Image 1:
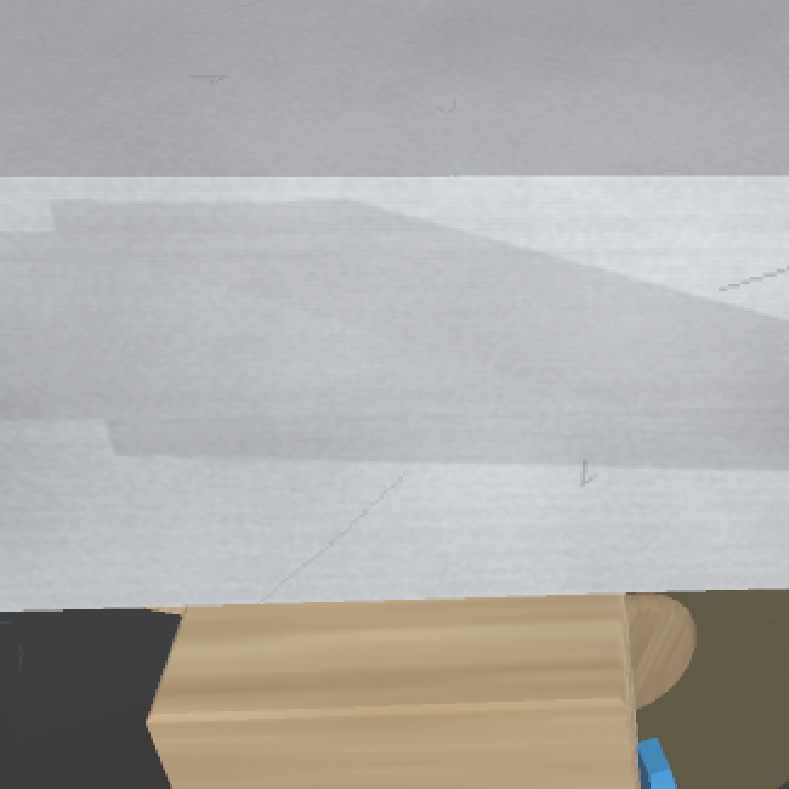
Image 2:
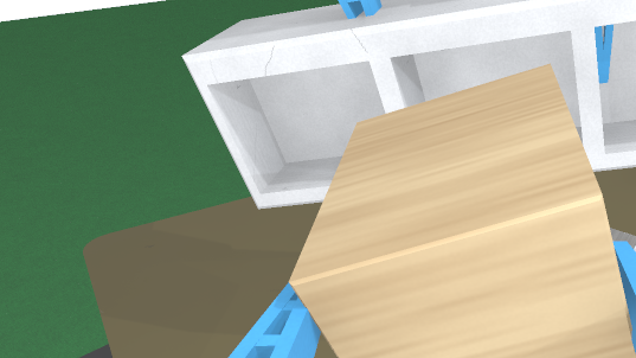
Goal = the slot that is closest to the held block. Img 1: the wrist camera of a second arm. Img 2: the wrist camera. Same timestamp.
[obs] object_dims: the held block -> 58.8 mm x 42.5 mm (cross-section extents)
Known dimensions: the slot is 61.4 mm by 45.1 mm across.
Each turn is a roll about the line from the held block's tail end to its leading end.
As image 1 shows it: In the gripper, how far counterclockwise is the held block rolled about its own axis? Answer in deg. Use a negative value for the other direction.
-17
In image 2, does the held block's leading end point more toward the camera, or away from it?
Away
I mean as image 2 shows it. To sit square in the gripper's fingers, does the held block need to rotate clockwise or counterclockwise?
Clockwise
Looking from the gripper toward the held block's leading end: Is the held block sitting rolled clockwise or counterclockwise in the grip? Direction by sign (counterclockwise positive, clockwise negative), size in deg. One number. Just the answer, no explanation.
17
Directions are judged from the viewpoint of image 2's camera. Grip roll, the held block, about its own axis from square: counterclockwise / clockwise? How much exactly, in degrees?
Counterclockwise, 17°
